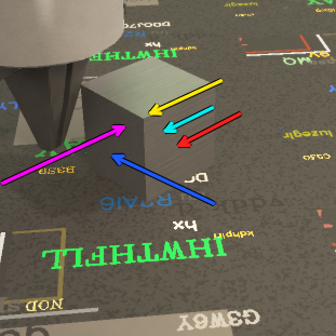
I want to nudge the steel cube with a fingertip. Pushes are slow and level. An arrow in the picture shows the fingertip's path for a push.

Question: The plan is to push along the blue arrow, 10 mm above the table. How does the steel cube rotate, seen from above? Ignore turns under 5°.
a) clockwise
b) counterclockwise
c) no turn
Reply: a
